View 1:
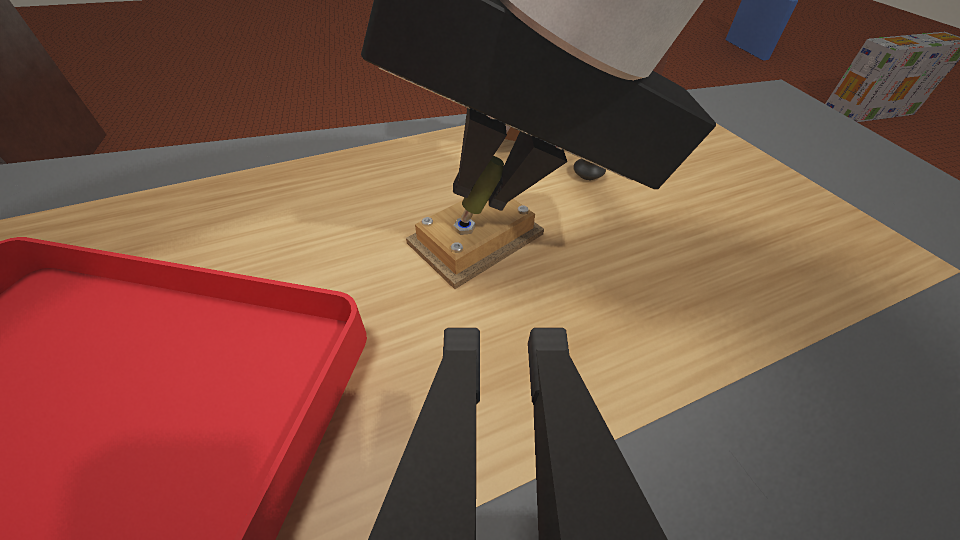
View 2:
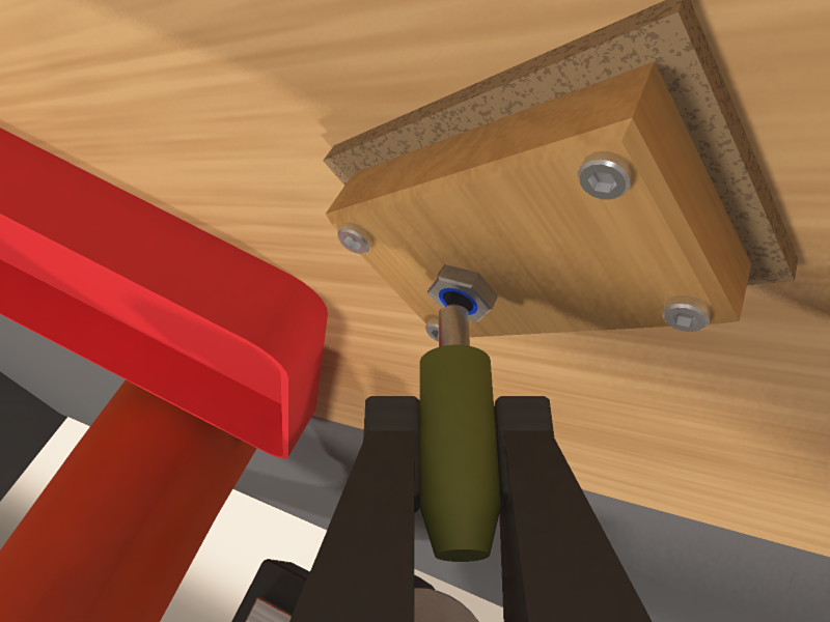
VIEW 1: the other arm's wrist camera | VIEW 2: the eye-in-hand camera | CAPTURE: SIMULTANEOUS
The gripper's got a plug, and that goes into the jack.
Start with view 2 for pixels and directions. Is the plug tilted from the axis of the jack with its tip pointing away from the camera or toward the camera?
away
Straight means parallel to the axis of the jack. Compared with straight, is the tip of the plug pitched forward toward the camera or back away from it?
The tip is pitched back away from the camera.
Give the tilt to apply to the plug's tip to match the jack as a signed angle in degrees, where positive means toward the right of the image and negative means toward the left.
+23°
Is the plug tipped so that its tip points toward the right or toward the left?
Its tip points toward the left.
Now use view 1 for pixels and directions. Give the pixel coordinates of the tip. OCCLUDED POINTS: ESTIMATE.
[464, 220]
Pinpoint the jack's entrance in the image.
[464, 223]
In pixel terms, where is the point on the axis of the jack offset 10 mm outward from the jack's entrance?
[464, 210]
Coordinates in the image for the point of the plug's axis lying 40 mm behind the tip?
[494, 165]
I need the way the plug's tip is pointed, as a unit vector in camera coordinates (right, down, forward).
[-0.42, 0.64, 0.64]
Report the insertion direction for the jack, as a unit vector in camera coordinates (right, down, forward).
[-0.01, 0.68, 0.74]
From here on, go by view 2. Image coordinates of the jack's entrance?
[458, 301]
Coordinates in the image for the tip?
[453, 309]
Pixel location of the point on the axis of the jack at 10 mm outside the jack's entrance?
[436, 345]
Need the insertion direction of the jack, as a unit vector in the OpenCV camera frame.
[0.41, -0.77, 0.48]
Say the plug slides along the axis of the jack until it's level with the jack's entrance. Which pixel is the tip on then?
[457, 300]
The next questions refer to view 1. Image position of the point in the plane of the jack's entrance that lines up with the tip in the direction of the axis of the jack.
[464, 223]
